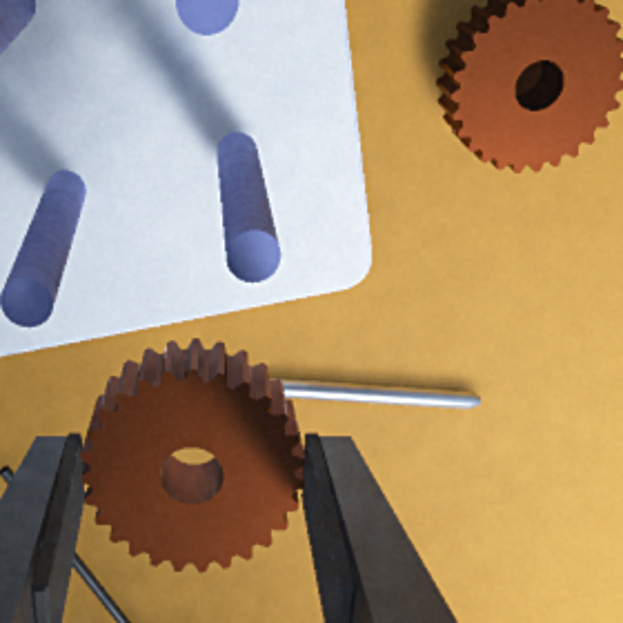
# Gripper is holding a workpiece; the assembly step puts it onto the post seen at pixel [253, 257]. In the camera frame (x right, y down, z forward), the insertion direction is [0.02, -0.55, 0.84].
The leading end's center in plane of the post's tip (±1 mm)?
No
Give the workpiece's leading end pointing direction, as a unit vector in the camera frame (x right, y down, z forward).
[0.05, -0.44, 0.90]
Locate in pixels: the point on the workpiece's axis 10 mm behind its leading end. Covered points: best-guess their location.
(192, 467)
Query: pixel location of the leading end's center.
(194, 438)
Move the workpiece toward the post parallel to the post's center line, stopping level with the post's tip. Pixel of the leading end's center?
(193, 410)
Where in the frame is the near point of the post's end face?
(252, 230)
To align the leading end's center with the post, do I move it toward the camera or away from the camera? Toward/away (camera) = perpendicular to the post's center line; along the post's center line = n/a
Toward
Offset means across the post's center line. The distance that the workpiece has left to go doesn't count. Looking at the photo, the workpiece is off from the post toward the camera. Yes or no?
No
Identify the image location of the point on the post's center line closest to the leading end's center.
(256, 279)
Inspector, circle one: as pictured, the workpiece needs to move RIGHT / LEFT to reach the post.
Right
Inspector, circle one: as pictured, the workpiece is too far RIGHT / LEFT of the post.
Left
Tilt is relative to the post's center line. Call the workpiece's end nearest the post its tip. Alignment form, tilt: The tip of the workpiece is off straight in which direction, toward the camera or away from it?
The tip is off straight by 7.2° away from the camera.
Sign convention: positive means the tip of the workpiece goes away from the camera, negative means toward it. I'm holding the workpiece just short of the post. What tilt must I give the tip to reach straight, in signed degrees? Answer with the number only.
-7.2
